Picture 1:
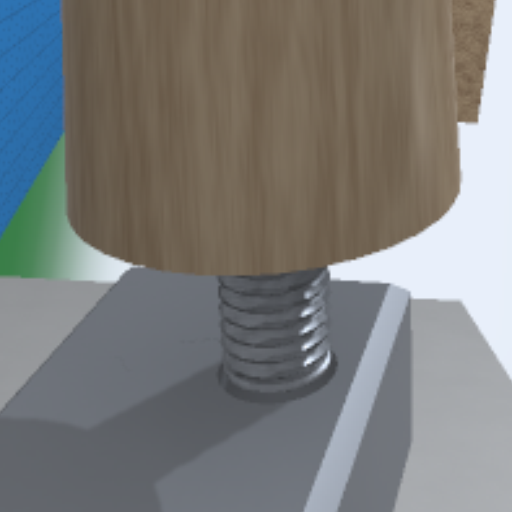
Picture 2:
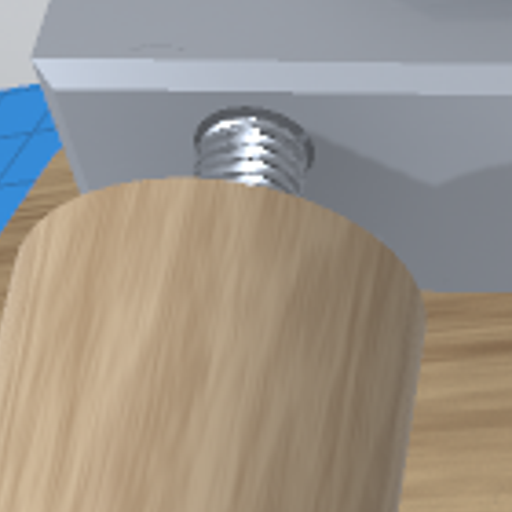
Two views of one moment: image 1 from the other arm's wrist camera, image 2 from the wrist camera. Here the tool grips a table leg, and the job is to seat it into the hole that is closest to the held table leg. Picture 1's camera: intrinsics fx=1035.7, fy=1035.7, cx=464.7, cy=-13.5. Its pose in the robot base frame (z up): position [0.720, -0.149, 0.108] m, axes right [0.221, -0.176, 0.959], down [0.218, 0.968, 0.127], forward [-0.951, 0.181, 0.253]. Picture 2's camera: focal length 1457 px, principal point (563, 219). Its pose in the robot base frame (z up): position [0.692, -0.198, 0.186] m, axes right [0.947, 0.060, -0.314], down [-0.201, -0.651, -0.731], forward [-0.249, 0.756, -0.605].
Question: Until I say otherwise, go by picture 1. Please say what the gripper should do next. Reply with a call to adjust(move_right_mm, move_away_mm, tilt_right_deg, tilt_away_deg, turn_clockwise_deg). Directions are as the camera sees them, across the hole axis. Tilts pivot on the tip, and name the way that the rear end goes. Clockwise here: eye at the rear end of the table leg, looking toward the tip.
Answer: adjust(0.0, 0.0, 0, 0, 0)
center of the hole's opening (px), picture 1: (277, 367)
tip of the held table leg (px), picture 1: (277, 363)
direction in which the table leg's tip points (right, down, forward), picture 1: [0.00, 0.98, 0.22]
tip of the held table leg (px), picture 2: (254, 151)
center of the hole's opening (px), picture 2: (254, 148)
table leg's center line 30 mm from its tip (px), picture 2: (199, 440)
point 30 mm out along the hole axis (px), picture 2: (200, 435)
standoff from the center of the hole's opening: 0.4 mm
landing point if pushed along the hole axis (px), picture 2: (254, 148)
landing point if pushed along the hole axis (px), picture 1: (277, 367)
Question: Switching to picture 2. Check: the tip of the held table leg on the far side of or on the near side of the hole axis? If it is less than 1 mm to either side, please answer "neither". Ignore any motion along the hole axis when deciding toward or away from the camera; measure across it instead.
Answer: neither
